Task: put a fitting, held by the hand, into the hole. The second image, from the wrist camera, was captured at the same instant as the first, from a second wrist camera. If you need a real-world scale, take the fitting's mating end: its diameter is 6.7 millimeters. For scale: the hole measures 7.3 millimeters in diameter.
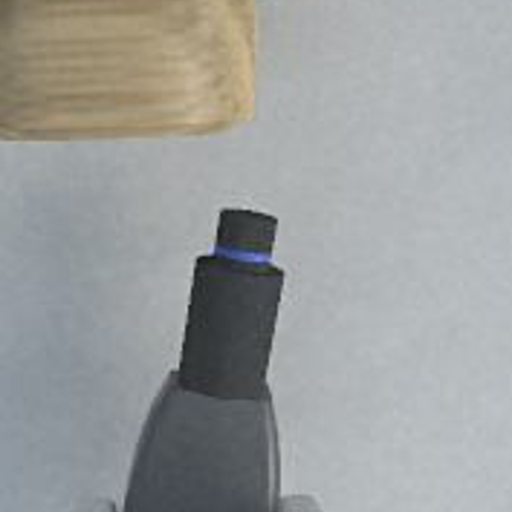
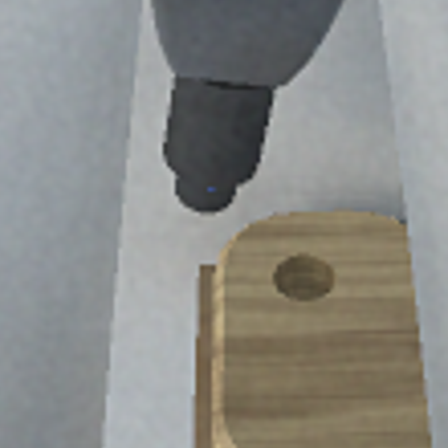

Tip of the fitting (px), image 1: (249, 213)
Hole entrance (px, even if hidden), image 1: (150, 104)
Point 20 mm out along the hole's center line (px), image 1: (153, 276)
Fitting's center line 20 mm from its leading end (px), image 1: (221, 376)
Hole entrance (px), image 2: (304, 277)
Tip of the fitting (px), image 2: (204, 191)
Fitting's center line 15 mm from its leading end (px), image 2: (222, 96)
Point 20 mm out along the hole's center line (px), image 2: (306, 152)
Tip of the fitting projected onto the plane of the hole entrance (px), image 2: (208, 270)
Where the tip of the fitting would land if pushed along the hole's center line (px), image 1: (250, 102)
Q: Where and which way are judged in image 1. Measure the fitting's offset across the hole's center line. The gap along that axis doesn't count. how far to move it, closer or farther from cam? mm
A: closer, 1 mm
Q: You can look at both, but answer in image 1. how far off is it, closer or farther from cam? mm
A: farther, 1 mm
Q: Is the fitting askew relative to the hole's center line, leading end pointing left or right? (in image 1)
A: Right
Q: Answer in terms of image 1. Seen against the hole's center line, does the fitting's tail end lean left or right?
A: Left
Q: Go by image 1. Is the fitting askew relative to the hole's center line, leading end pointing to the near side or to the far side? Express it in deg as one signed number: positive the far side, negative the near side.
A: 4
